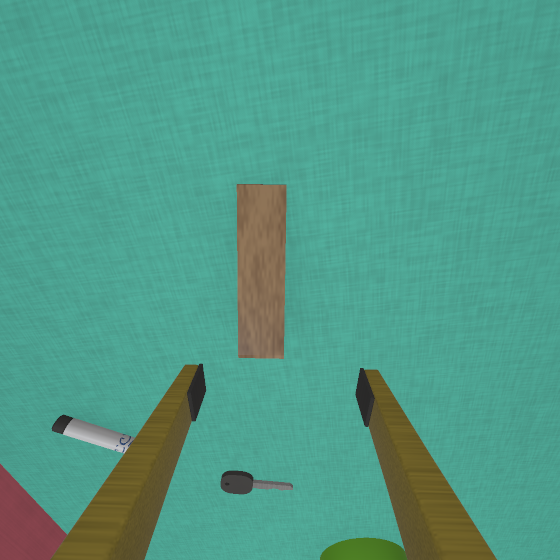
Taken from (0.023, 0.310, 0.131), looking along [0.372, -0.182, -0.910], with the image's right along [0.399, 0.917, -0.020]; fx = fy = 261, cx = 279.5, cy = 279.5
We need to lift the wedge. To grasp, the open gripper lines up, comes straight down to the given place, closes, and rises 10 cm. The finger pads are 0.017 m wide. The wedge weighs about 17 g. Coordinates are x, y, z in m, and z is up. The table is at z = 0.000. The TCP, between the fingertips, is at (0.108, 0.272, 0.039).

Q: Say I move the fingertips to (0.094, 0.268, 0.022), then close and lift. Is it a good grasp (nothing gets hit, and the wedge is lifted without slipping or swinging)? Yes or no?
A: Yes

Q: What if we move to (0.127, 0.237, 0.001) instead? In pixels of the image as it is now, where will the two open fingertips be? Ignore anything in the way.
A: (190, 369) and (299, 372)
